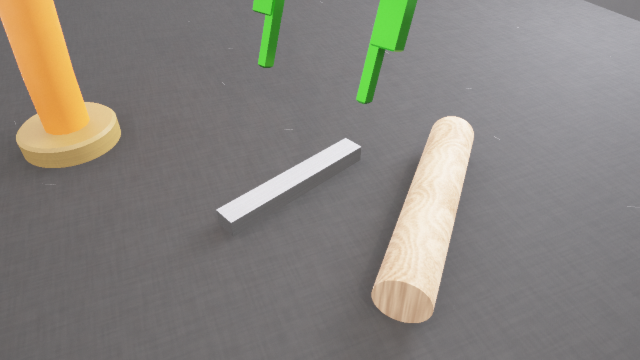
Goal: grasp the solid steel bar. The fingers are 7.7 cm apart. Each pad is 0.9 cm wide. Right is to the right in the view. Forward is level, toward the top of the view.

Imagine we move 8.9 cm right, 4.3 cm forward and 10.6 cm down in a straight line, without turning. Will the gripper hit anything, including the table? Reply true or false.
true
